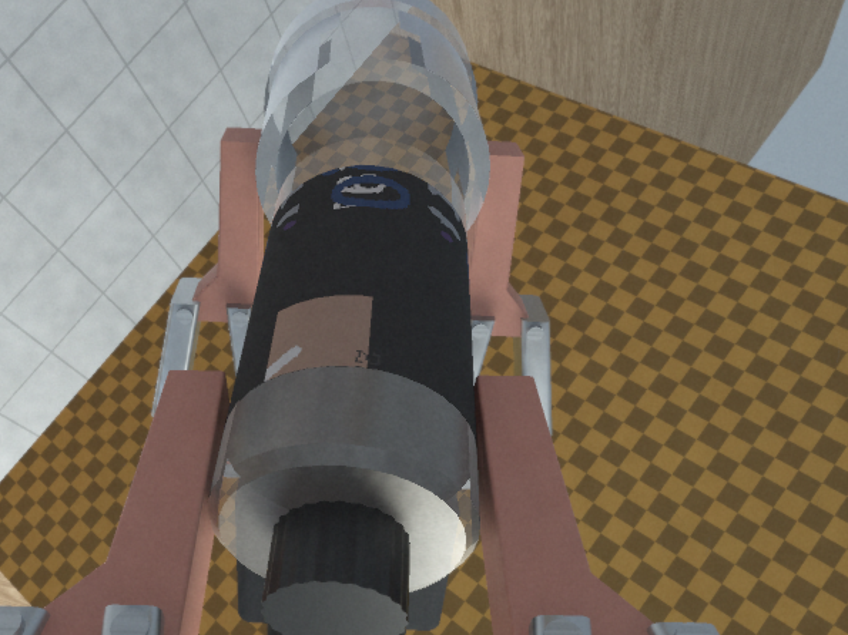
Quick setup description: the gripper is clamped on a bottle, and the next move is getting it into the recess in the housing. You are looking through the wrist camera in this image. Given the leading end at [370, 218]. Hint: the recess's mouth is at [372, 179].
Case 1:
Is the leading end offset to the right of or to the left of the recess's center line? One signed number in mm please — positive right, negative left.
-1

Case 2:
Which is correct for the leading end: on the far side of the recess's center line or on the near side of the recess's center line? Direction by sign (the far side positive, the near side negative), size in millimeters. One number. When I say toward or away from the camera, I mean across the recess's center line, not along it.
-4

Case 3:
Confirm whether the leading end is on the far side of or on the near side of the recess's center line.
Near side

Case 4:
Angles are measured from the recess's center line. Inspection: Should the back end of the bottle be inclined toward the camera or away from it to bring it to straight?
The back end should be inclined 7° toward the camera.

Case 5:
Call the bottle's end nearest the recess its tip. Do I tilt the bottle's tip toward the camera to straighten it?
No.

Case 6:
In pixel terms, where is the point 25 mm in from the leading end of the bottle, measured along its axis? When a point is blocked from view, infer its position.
[363, 297]

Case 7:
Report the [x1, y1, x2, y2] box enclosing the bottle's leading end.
[286, 141, 455, 284]

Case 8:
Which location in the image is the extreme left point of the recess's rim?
[276, 183]

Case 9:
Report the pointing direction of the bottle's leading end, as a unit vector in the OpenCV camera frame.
[0.09, -0.75, 0.66]

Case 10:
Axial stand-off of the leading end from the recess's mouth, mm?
27 mm

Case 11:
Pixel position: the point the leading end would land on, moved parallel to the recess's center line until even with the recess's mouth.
[368, 162]
